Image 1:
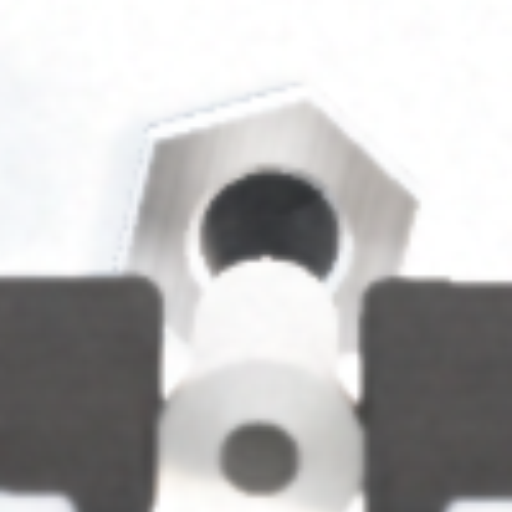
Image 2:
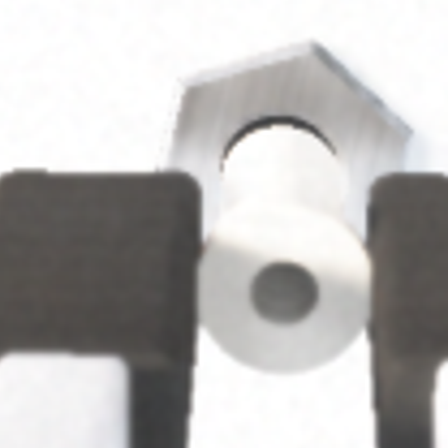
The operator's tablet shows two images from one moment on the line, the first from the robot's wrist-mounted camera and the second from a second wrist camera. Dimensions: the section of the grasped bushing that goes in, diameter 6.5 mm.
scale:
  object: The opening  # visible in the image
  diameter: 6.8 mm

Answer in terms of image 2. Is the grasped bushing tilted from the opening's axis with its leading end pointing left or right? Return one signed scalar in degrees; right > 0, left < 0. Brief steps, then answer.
Leading end at [281, 184]
10 mm back along its center line: [283, 246]
If it were straight, that would be at [281, 246]
The difference has a component of 1.5 px right
At about 19.7 px/mm, that's 1.5 / 19.7 = 0.1 mm
Its back end leans asin(0.1 / 10) = 1° that way, so its leading end points left
Answer: -1
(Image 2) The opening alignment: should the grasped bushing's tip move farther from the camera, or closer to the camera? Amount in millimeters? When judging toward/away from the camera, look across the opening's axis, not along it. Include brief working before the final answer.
Image 2: leading end at [281, 184], opening at [279, 175]
Image 1: leading end at [265, 327], opening at [269, 243]
Let g be the gap along the axis, d the offset away from image 2's camera, and s the offset to the right in image 2
s ≈ 0.1 mm
In image 2 it looks 0.5 mm out along the axis: 0.31 g + 0.95 d = 0.5
In image 1 it looks 3.8 mm out along the axis: 0.3 g - 0.95 d + 0.02 s = 3.8
Solving: g = 7.0 mm, d = -1.8 mm
Answer: farther, 1.8 mm
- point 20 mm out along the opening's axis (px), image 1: [266, 387]
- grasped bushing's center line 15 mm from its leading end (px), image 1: [260, 444]
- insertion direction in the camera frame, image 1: [0.03, -0.35, 0.94]
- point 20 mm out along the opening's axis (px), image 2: [279, 300]
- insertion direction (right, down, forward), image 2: [0.02, -0.35, 0.94]
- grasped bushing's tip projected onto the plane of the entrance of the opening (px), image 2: [281, 145]
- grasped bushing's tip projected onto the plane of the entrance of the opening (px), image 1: [266, 279]
